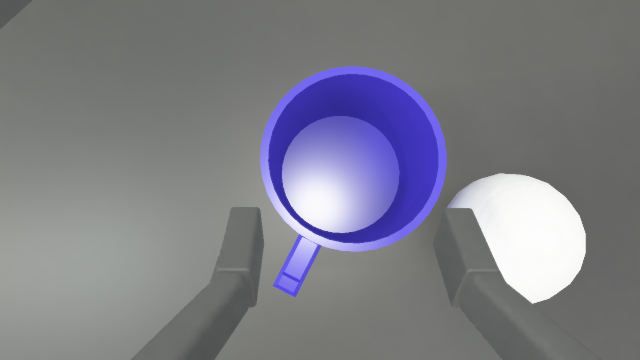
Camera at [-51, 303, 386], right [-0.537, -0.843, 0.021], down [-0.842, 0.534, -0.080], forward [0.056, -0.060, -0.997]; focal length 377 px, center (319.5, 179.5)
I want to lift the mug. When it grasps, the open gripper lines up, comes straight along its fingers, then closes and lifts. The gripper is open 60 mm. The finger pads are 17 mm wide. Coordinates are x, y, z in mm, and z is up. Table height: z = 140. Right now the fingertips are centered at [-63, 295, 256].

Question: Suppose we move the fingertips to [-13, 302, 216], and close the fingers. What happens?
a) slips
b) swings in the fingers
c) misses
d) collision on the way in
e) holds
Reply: e
